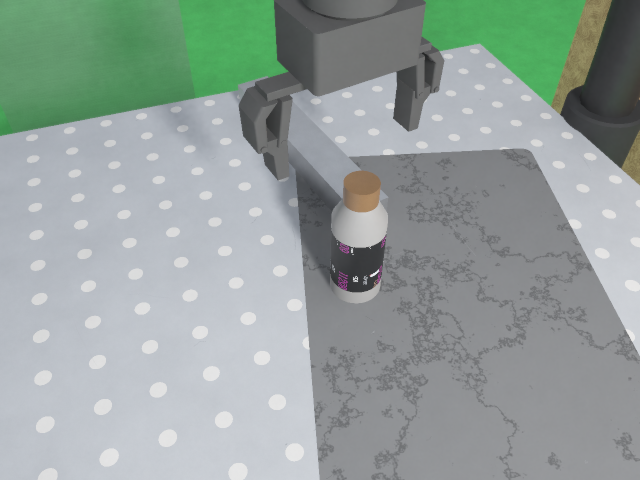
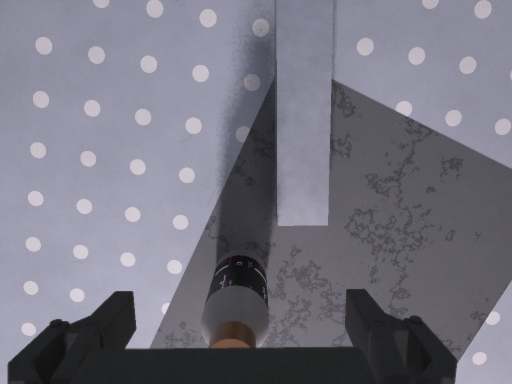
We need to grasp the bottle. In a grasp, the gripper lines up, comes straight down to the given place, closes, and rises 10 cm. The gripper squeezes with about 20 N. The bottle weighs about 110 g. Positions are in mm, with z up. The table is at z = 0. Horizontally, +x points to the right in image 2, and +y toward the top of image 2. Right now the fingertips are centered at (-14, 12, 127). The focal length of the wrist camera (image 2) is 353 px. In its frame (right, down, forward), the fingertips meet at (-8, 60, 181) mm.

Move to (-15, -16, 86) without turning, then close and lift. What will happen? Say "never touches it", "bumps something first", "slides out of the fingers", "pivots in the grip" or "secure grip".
secure grip

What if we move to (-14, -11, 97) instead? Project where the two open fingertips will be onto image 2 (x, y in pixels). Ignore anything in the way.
(153, 320) and (331, 318)

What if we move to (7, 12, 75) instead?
(192, 270) and (357, 268)

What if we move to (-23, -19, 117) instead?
(127, 352) and (321, 351)

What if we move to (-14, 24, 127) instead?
(133, 289) and (346, 287)

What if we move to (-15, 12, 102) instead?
(147, 288) and (332, 286)

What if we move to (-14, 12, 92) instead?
(154, 281) and (331, 279)

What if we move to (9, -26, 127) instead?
(181, 375) and (384, 374)

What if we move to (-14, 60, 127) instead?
(128, 220) and (350, 217)
